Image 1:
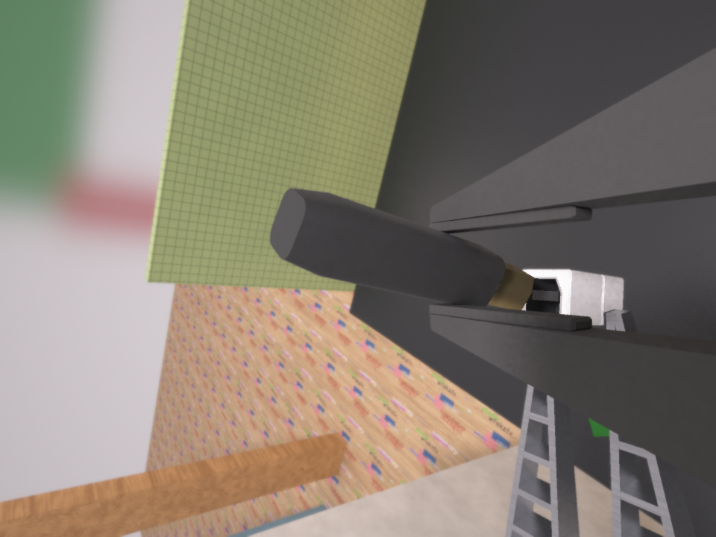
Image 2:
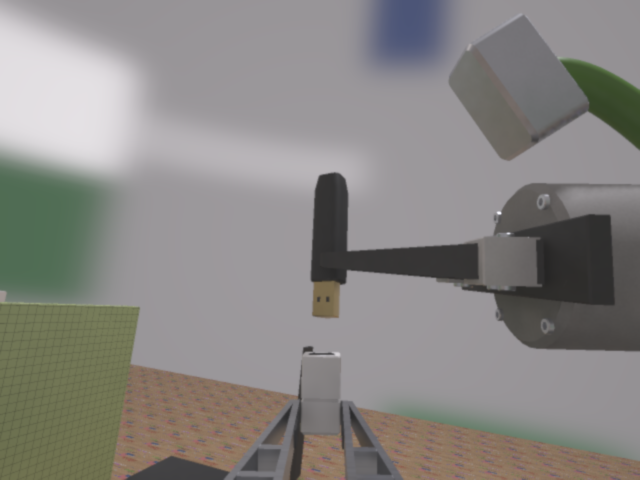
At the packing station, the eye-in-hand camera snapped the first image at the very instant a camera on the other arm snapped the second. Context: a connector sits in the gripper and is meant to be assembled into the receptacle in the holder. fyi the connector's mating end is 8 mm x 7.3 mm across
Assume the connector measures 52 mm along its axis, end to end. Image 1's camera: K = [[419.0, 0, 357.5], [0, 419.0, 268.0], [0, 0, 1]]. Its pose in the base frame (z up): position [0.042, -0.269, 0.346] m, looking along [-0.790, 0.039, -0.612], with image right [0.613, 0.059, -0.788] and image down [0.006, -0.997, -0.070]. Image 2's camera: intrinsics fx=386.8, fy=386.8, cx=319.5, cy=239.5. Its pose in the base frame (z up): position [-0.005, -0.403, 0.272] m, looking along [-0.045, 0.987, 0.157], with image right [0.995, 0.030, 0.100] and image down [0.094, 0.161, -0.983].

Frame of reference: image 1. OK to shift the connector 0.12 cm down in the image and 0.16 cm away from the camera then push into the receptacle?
Not yet. Swing the connector's tail end 6.1° down in the image, pivoting on its tip. Twist it 25.9° counterclockwise, as seen from its tail end. Then make that move, and push it straight in.
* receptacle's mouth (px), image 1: [542, 295]
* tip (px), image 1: [515, 287]
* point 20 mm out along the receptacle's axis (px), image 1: [483, 289]
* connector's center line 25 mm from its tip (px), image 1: [428, 262]
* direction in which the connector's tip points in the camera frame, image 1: [0.81, 0.19, 0.55]
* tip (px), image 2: [327, 317]
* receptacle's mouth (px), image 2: [321, 353]
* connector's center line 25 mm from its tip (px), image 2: [329, 247]
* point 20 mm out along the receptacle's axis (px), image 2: [322, 293]
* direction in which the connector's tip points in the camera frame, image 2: [-0.04, 0.96, -0.28]
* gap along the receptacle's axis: 1.20 cm
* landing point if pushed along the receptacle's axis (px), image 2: [326, 353]
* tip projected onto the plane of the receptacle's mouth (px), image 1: [550, 290]
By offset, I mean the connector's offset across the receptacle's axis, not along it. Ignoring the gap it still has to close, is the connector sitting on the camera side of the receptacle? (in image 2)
No
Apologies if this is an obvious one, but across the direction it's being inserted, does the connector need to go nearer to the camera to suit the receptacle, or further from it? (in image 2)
nearer
